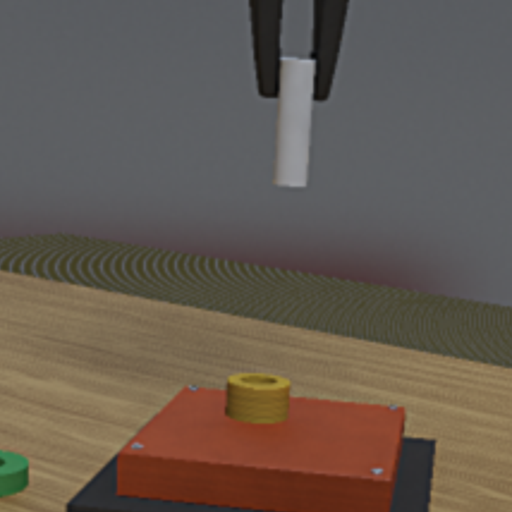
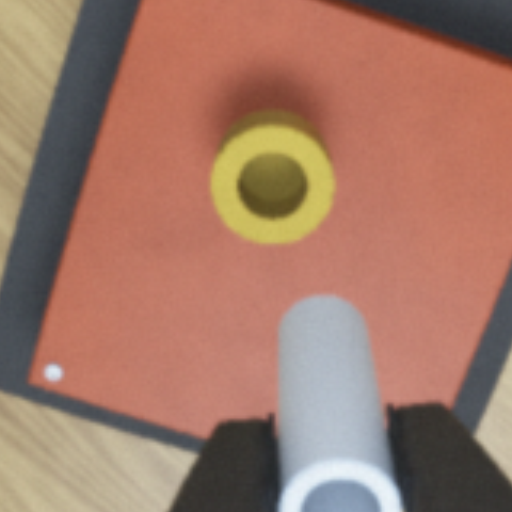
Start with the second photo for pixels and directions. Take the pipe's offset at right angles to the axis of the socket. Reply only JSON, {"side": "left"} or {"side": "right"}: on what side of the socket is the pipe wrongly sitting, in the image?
{"side": "right"}
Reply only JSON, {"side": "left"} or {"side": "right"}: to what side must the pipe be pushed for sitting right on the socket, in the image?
{"side": "left"}
